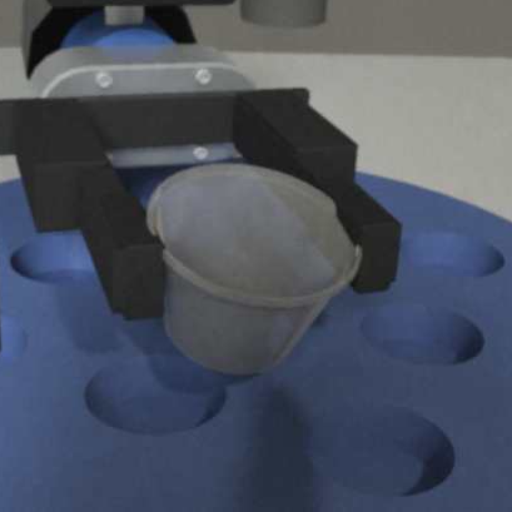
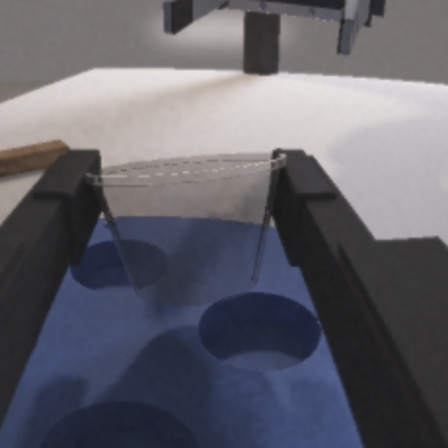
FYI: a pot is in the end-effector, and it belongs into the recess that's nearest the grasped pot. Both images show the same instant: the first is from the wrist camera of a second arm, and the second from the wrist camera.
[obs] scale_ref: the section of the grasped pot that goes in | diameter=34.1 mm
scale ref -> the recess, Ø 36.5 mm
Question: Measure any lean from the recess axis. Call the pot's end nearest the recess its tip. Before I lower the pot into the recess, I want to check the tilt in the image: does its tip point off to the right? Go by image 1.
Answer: No
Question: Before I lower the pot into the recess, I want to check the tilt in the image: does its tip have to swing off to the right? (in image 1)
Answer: Yes
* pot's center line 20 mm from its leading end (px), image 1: x=245, y=266
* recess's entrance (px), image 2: x=260, y=327
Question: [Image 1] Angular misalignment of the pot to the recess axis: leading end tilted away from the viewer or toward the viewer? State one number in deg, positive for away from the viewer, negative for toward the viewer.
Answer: 13
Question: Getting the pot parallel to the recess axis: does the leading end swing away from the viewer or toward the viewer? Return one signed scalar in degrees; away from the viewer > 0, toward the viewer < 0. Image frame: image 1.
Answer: -13
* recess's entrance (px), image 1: x=156, y=392
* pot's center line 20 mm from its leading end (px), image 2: x=189, y=210
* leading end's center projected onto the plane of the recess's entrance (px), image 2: x=195, y=328
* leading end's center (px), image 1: x=229, y=325
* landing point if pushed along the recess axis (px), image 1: x=226, y=382
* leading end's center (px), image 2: x=195, y=281
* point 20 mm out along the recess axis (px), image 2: x=265, y=272
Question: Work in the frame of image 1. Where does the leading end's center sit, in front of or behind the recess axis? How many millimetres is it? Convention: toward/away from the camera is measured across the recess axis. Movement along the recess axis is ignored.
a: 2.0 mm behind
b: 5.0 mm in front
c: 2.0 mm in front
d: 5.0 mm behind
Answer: d
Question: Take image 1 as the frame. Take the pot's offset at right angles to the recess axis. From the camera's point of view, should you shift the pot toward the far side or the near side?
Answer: The near side
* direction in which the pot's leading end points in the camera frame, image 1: [-0.23, 0.81, 0.54]
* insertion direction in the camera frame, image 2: [0.00, 0.95, 0.32]
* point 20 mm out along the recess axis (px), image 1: x=157, y=324
